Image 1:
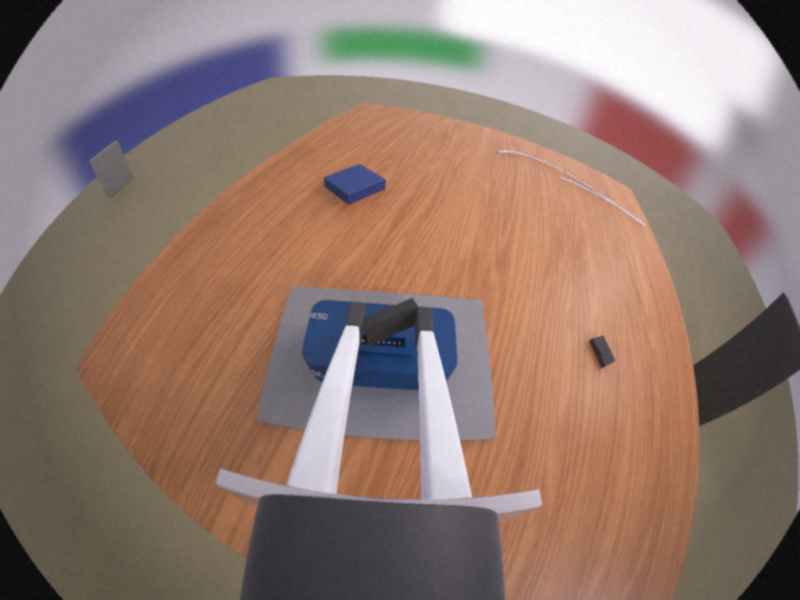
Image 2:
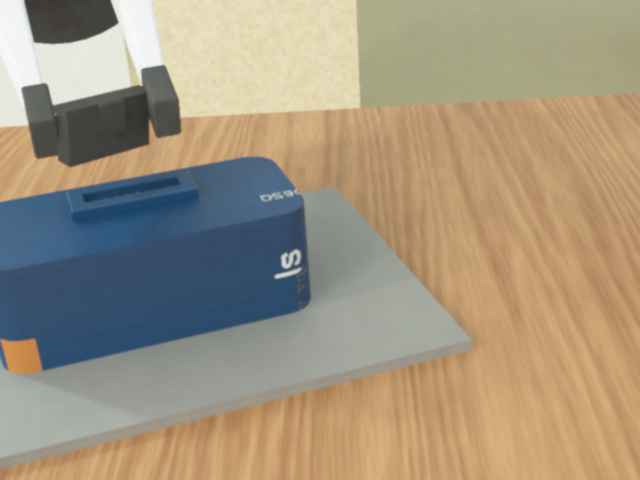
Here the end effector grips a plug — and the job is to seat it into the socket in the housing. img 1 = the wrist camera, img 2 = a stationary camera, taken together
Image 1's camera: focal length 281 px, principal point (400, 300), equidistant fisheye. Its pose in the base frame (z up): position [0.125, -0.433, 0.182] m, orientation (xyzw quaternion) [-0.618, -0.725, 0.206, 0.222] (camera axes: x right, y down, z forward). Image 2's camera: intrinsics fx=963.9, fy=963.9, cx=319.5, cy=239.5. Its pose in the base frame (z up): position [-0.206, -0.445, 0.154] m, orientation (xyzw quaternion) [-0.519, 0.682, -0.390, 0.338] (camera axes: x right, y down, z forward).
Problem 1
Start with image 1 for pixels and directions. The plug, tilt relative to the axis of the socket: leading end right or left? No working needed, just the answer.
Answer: right
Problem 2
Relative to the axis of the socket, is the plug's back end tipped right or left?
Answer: left
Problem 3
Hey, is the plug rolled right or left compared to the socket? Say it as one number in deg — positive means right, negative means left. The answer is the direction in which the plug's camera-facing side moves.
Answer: 28
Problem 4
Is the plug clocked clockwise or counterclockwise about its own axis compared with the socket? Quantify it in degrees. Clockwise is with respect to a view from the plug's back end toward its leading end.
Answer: counterclockwise, 28°
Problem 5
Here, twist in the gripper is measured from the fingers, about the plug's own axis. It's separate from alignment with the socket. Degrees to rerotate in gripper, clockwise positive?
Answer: +28°
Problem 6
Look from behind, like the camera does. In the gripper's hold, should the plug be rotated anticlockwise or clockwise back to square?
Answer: It should be rotated clockwise by 28 degrees.
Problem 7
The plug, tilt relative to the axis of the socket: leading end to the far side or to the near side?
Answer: near side
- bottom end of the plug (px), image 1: (392, 331)
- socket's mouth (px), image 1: (381, 340)
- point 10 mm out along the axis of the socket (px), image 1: (381, 332)
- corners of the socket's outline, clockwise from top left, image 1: (357, 334), (405, 337), (405, 347), (355, 343)
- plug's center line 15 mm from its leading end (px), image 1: (389, 314)
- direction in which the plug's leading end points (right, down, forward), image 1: [0.07, 0.63, 0.78]
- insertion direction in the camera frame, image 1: [-0.07, 0.57, 0.82]
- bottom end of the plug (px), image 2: (104, 153)
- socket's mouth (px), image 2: (131, 189)
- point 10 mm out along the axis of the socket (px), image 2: (126, 157)
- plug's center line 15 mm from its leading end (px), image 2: (104, 102)
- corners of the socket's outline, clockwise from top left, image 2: (81, 194), (176, 176), (181, 184), (84, 202)
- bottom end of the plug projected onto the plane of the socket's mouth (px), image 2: (111, 192)
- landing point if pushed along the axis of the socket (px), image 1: (391, 341)
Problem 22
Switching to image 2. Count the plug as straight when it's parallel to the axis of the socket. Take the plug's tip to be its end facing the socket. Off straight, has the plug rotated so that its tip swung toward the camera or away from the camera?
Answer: Away from the camera
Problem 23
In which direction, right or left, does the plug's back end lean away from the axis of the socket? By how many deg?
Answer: right, 8°
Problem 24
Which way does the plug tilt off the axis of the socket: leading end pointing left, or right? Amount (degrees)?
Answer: left, 8°
